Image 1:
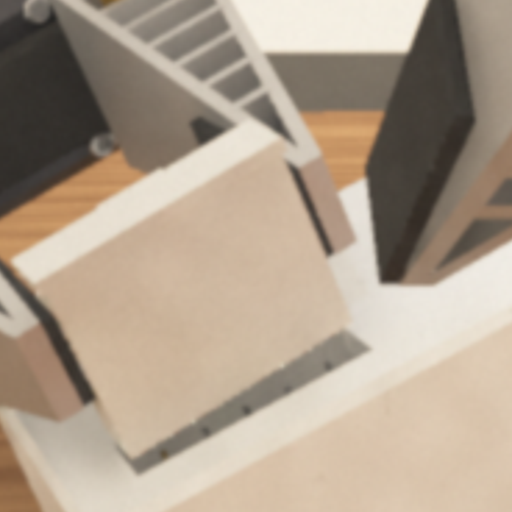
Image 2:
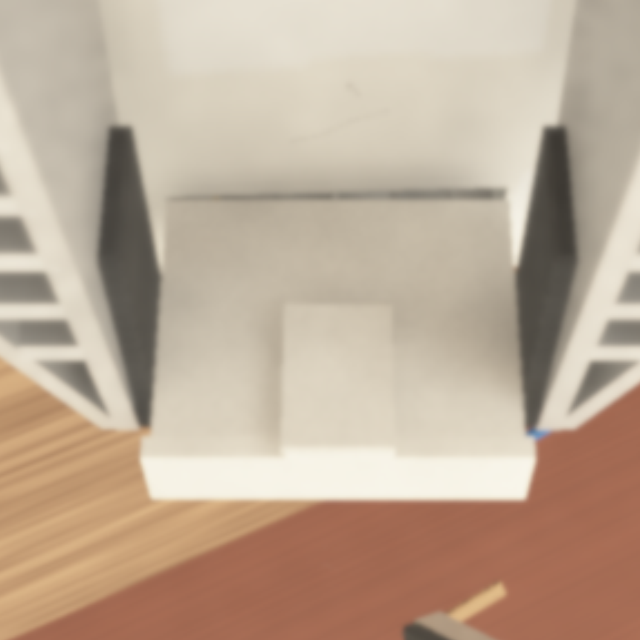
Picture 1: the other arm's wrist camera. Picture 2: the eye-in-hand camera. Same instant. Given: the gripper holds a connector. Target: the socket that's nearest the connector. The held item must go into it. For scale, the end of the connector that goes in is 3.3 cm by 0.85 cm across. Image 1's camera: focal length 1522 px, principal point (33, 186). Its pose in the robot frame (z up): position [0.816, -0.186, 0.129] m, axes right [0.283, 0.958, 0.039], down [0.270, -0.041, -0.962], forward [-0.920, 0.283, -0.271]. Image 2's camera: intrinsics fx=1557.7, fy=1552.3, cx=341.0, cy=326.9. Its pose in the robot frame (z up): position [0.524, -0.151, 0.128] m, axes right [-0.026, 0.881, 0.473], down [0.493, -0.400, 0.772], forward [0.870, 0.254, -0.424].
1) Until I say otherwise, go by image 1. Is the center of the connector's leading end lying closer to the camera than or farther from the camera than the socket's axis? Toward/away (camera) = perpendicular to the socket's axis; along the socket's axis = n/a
Farther
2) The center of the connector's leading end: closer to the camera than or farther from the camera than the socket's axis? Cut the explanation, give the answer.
Farther
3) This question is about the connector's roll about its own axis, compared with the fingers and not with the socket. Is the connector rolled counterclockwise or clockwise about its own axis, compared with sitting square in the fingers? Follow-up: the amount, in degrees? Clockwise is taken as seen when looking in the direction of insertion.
0°
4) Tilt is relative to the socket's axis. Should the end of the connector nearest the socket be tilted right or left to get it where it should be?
left
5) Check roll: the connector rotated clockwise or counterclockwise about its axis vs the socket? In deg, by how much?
Counterclockwise, 2°
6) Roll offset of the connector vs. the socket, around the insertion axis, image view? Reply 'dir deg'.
ccw 2
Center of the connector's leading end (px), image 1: (230, 378)
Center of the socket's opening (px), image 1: (242, 397)
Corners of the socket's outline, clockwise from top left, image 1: (112, 444), (339, 323), (373, 349), (137, 476)
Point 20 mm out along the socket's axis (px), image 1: (189, 264)
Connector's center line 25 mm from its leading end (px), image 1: (153, 216)
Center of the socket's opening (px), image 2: (336, 218)
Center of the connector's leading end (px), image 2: (338, 221)
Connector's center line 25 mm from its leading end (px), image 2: (338, 452)
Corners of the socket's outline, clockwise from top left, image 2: (165, 197), (508, 187), (497, 237), (171, 247)
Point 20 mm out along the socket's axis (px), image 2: (347, 395)
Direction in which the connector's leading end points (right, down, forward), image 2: [0.00, -0.87, 0.49]
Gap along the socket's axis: 1.9 mm
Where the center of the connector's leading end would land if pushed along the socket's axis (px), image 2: (337, 206)
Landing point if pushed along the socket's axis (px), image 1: (235, 390)
